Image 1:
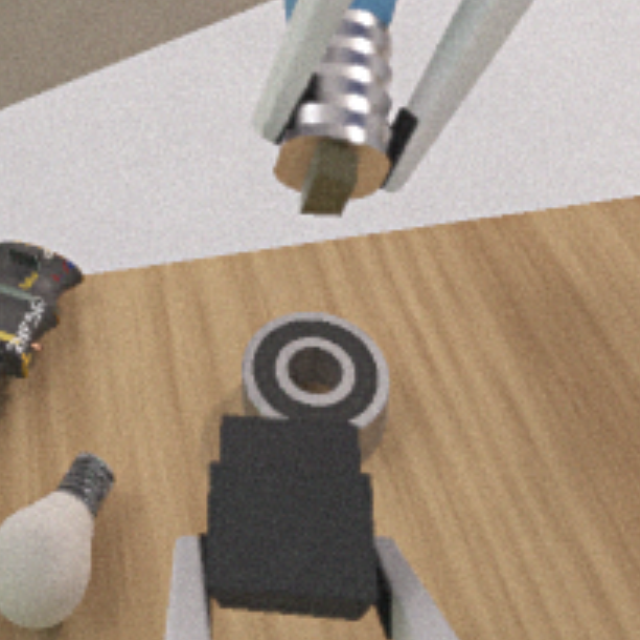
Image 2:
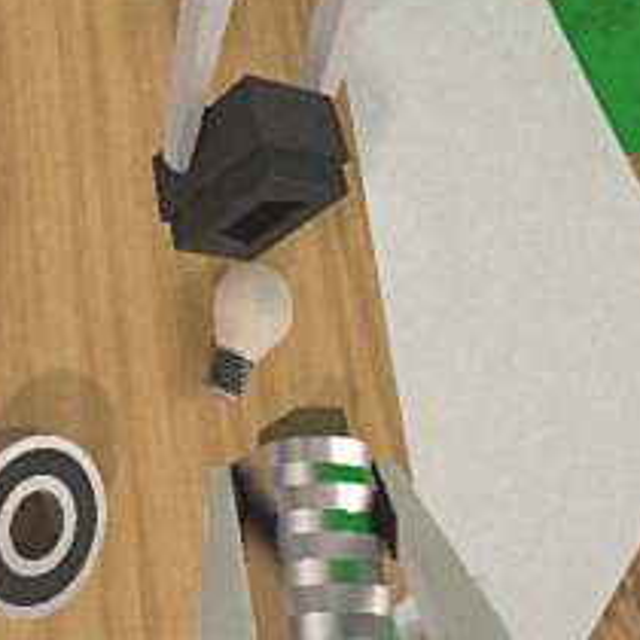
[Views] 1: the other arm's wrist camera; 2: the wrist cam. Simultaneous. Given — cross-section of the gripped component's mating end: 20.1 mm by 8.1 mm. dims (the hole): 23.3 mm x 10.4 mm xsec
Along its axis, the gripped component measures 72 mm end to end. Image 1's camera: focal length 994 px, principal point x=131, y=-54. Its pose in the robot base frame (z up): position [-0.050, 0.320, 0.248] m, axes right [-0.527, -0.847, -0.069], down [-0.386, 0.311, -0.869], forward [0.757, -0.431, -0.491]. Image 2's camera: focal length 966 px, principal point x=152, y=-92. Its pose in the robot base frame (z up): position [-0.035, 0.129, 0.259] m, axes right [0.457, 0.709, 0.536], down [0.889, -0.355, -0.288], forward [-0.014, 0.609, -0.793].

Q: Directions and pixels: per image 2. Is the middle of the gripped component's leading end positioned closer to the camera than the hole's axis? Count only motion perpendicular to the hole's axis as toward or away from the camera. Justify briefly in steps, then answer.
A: Image 2: leading end at x=296, y=421, hole at x=260, y=223
Image 1: leading end at x=328, y=198, hole at x=288, y=441
Let g be the gap along the axis, d the offset away from image 2's camera, and s the offset to the right in image 2
s ≈ -1.1 mm
In image 2 it looks 34.3 mm out along the axis: 0.92 g + 0.4 d = 34.3
In image 1 it looks 7.8 mm across the axis (right is positive): -0.68 d - 0.73 s = 7.8
Solving: g = 41.8 mm, d = -10.3 mm
=> Yes
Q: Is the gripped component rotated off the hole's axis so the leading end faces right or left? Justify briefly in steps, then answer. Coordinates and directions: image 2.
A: Leading end at x=296, y=421
30 mm back along its center line: x=320, y=627
If it were straight, that would be at x=338, y=626
The difference has a component of 18.4 px left
At about 6.31 px/mm, that's 18.4 / 6.31 = 2.9 mm
Its back end leans asin(2.9 / 30) = 6° that way, so its leading end points right
=> Right
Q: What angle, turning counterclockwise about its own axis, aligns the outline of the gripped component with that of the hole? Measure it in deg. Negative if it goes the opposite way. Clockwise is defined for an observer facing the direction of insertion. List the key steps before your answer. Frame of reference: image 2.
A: Across its leading end, its midline runs from x=277, y=419 to x=314, y=423
Matched to the hole, that would run from x=279, y=418 to x=312, y=424
So it's rolled about 9° counterclockwise
=> -9
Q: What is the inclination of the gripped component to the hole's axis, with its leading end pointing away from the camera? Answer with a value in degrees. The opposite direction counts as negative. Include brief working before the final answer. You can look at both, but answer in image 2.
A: If it were straight, the gripped component would be seen about 76° from end-on
It's seen about 74° from end-on
Its back end leans 76 - 74 = 2° closer to the camera, so its leading end points farther from the camera
=> 2
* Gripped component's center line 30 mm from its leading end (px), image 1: x=337, y=66
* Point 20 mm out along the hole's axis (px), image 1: x=287, y=323
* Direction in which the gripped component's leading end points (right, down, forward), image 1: [-0.19, 0.77, -0.61]
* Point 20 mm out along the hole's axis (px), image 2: x=279, y=316
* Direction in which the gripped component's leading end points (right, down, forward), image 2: [-0.02, -0.72, 0.70]
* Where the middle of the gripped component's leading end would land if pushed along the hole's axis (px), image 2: x=250, y=203
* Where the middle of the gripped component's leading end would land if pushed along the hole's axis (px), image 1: x=335, y=436
